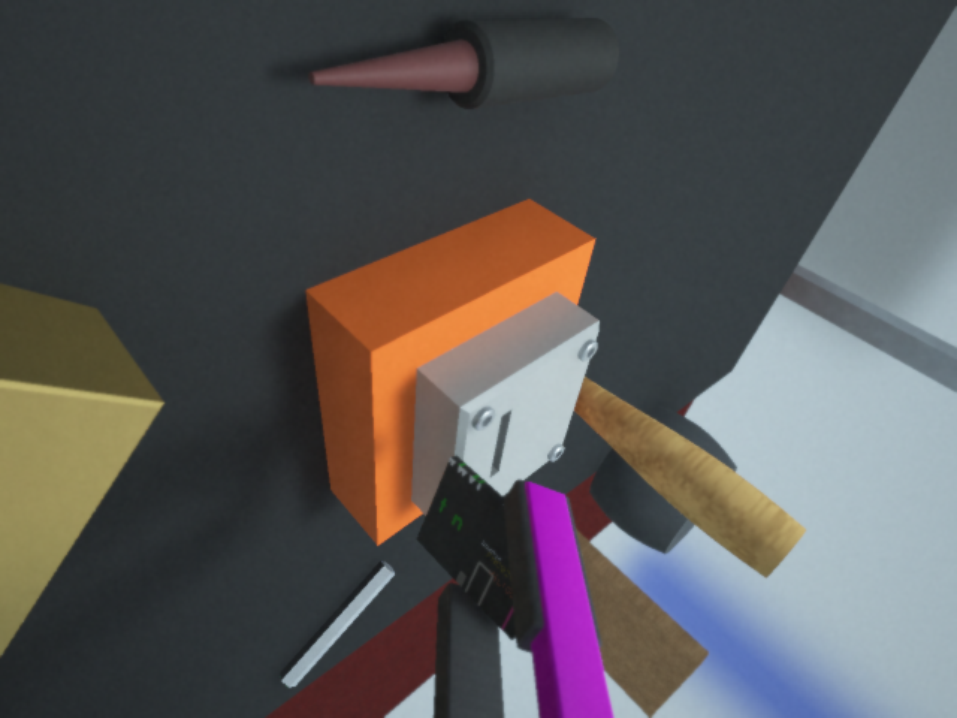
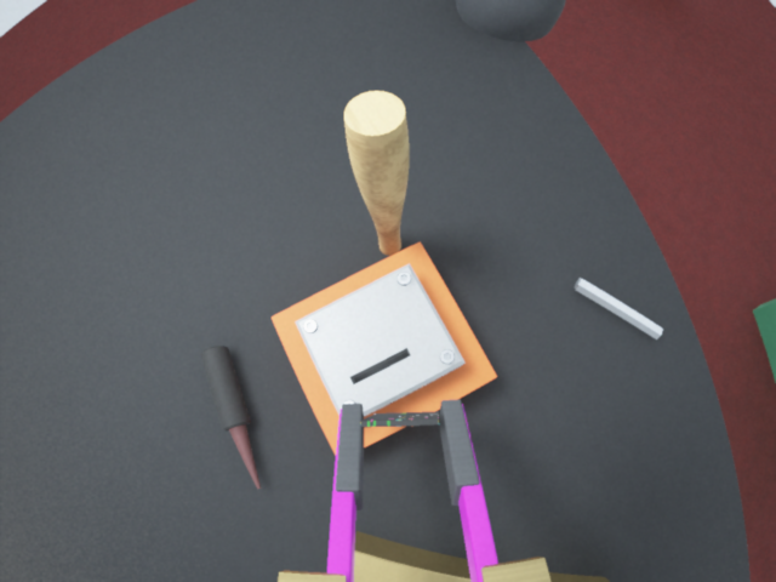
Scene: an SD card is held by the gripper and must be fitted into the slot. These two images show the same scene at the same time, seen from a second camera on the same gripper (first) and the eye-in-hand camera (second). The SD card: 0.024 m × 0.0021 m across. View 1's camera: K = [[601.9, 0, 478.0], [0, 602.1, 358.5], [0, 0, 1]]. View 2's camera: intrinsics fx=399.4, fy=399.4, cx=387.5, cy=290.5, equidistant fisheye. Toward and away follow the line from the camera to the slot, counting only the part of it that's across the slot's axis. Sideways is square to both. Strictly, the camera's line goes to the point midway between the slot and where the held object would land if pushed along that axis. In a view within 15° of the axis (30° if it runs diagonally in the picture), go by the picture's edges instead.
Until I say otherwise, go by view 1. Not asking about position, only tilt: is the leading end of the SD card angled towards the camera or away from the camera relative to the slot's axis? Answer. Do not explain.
away
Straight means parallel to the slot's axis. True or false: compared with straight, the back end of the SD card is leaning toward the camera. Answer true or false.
true
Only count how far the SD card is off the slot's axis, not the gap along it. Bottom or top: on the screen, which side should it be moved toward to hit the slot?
top
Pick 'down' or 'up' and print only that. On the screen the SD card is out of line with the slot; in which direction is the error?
down
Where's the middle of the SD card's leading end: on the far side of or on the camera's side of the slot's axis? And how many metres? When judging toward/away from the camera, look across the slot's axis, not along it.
camera's side, 0.0098 m
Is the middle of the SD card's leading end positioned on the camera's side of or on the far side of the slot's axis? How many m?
camera's side, 0.0098 m
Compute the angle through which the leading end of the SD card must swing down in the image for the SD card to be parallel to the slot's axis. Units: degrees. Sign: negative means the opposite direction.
-2
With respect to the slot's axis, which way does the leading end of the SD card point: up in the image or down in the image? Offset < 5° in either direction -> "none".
none
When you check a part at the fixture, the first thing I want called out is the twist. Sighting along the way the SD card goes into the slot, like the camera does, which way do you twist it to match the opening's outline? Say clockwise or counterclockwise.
counterclockwise
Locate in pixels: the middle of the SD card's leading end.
[435, 498]
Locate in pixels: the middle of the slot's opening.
[500, 445]
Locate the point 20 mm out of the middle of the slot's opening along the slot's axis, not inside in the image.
[559, 499]
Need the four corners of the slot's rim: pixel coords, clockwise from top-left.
[501, 416], [512, 409], [498, 471], [489, 478]
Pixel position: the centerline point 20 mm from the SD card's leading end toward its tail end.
[495, 556]
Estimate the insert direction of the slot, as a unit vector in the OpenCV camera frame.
[-0.68, -0.56, 0.48]
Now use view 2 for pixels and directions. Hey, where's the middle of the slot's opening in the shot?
[380, 366]
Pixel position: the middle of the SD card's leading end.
[407, 415]
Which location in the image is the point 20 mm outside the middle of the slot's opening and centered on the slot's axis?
[376, 361]
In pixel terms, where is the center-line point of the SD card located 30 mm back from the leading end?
[400, 422]
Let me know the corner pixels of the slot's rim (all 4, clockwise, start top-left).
[349, 377], [407, 347], [411, 355], [353, 385]
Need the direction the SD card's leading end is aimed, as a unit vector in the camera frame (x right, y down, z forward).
[0.13, 0.23, 0.97]
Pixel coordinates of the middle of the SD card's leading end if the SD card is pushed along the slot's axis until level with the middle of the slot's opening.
[407, 415]
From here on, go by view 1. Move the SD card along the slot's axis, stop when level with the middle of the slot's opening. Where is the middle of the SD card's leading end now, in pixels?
[432, 494]
